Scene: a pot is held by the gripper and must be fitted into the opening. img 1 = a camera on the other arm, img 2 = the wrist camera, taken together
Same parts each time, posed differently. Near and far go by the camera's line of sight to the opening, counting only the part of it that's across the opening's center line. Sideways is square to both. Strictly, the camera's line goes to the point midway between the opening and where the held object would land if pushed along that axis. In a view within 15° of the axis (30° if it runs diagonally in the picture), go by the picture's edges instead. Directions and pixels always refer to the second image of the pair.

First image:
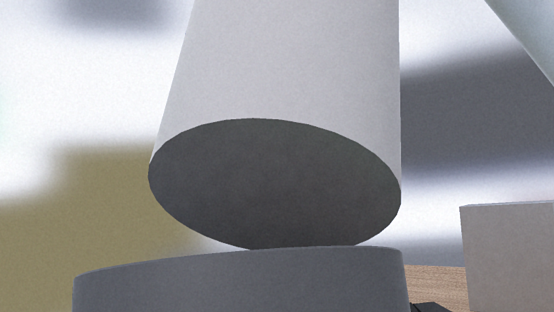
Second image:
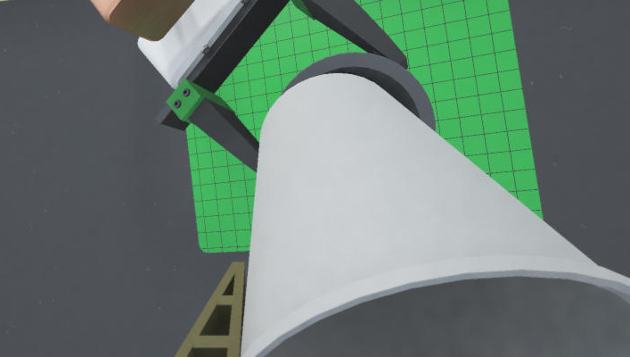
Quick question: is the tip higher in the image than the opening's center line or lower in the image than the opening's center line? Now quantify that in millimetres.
0.8 mm lower
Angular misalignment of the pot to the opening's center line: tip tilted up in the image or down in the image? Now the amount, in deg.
20 degrees up

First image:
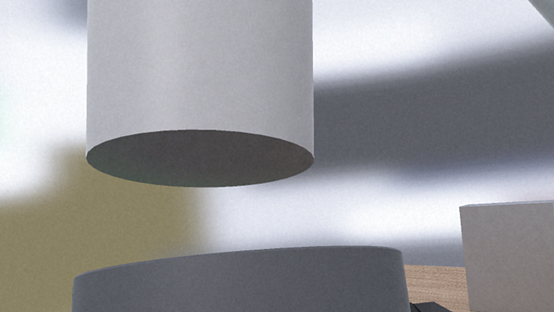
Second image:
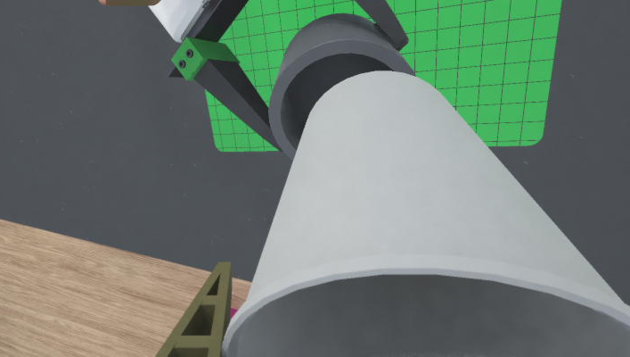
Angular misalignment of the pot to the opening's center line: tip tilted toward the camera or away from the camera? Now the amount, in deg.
2 degrees away

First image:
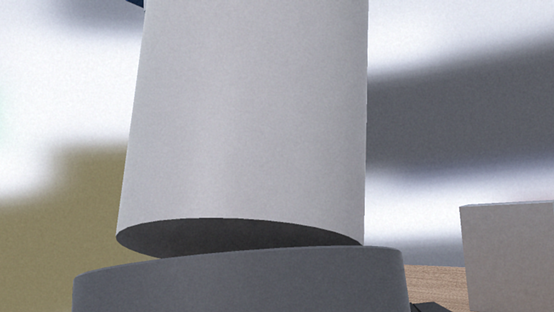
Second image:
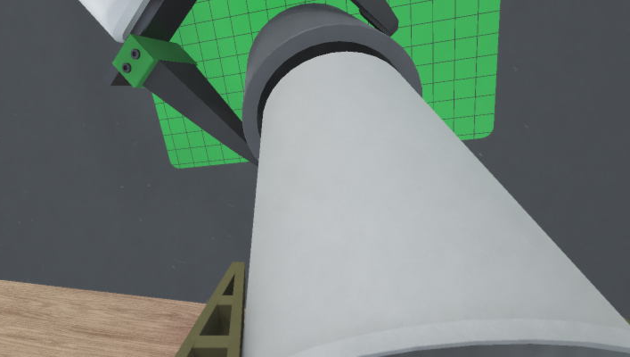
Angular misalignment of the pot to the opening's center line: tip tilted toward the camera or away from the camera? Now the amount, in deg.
7 degrees toward
